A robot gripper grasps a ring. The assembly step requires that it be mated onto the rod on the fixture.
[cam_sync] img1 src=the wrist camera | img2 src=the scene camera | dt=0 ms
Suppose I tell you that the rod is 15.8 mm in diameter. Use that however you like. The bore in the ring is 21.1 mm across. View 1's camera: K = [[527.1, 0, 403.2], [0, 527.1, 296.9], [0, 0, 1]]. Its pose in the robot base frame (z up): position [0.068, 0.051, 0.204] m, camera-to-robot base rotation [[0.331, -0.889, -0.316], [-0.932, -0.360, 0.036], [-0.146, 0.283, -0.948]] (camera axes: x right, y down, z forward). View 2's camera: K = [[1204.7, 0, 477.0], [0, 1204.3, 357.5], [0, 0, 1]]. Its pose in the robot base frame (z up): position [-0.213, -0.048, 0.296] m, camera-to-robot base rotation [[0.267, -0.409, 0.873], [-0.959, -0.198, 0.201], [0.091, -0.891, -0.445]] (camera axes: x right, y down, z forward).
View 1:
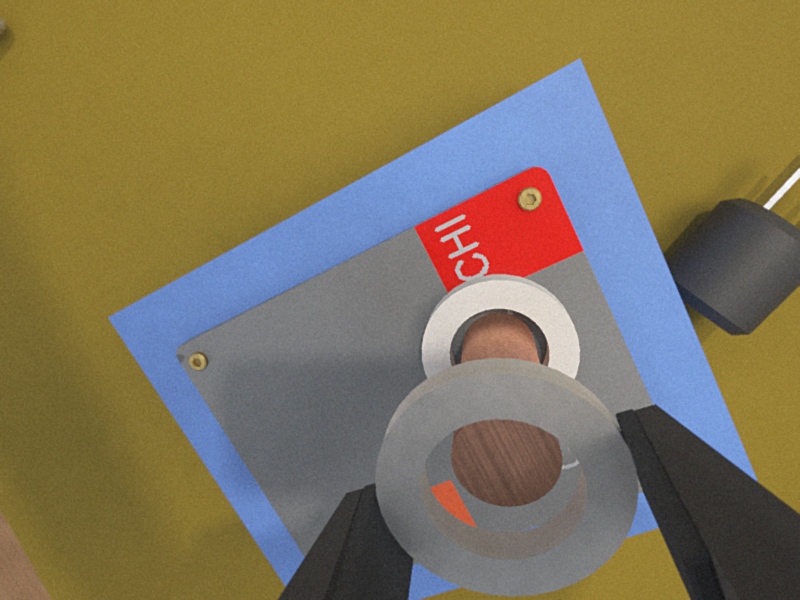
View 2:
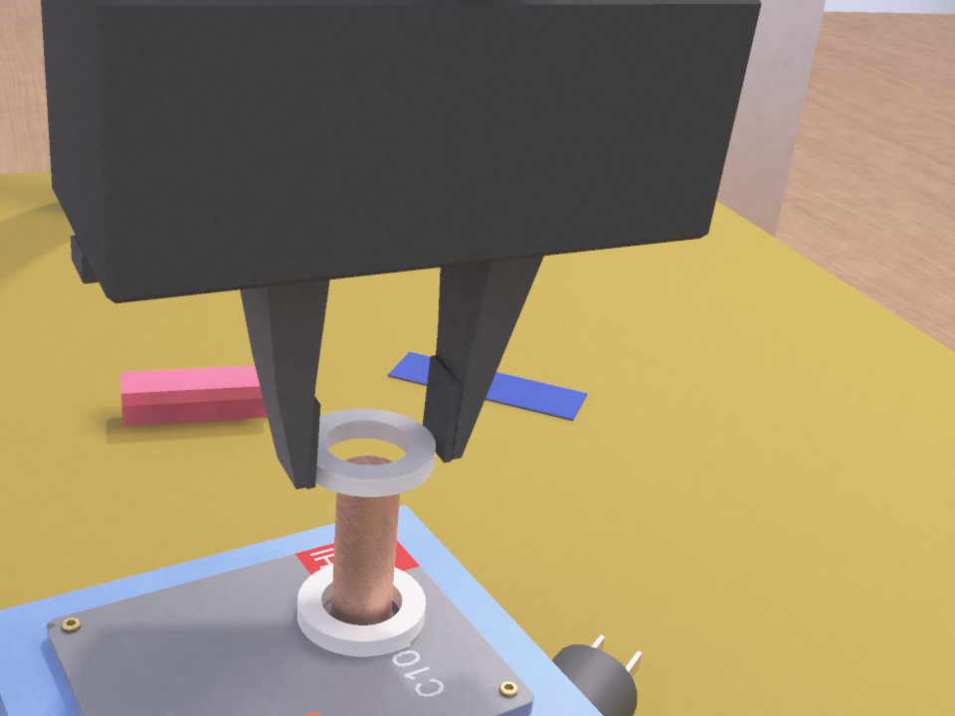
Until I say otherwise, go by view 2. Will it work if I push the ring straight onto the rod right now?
Yes. It's lined up and straight, so push it straight on.
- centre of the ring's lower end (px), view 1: [500, 468]
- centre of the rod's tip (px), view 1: [505, 460]
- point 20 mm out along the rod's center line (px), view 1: [513, 566]
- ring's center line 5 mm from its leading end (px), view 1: [501, 491]
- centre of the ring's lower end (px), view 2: [366, 460]
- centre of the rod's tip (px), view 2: [369, 472]
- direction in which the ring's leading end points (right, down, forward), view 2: [-0.09, 0.89, 0.45]
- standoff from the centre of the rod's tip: 3 mm
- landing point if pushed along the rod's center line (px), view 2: [366, 470]
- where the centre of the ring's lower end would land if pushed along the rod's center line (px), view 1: [500, 456]
